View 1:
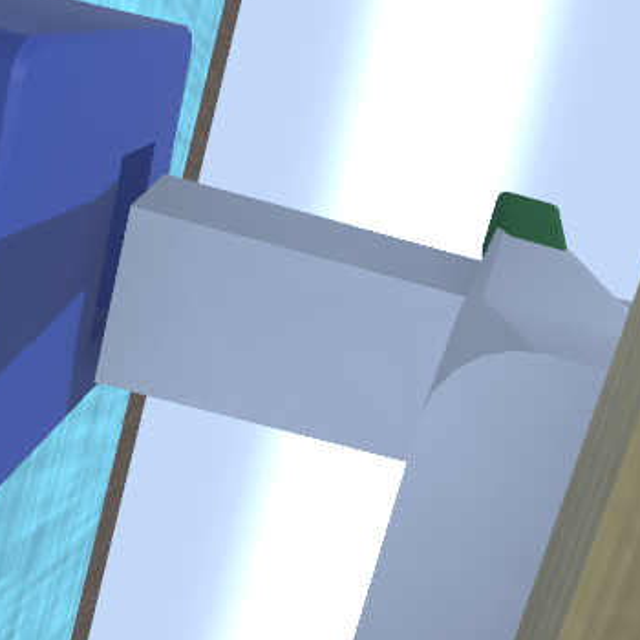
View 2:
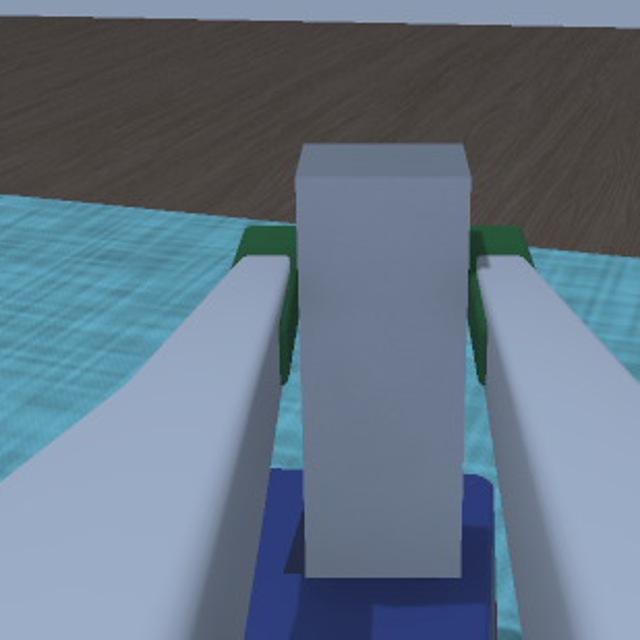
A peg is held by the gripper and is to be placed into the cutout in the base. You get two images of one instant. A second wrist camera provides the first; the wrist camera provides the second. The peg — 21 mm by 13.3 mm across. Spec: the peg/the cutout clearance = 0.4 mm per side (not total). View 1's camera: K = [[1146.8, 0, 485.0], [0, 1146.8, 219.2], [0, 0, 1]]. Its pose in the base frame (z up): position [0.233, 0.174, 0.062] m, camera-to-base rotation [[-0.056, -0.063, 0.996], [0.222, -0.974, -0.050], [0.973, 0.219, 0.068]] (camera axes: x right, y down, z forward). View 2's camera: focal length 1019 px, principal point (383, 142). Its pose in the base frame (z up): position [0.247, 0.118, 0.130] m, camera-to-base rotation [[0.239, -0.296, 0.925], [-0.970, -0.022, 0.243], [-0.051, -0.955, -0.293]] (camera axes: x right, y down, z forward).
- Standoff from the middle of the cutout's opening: 2.2 mm
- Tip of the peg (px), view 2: (383, 545)
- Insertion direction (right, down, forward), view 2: [0.05, 0.95, 0.29]
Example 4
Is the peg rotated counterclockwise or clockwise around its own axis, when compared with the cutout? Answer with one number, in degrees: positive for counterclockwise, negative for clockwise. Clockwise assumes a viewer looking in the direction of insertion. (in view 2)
7
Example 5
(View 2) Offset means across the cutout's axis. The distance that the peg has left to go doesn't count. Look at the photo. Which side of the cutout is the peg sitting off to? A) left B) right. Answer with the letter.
B
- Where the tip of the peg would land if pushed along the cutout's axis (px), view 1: (111, 271)
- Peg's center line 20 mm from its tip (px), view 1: (302, 321)
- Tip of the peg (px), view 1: (130, 275)
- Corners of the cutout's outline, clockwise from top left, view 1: (122, 156), (155, 141), (124, 313), (88, 346)
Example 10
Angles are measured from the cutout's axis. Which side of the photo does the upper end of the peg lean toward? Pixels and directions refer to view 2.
The right.
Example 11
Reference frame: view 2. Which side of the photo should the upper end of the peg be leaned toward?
The left.
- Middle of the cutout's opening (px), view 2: (365, 542)
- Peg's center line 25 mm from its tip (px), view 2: (383, 390)
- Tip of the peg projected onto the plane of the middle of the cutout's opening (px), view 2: (383, 557)
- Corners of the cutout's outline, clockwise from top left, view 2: (302, 510), (443, 514), (436, 579), (283, 573)
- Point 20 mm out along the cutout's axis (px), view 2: (357, 423)
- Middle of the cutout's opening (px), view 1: (123, 240)
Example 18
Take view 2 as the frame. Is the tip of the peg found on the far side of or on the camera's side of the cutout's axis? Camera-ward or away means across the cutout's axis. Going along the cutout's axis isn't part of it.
Camera's side
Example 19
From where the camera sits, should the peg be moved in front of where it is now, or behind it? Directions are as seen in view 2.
behind
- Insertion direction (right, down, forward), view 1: [-0.97, -0.22, -0.07]
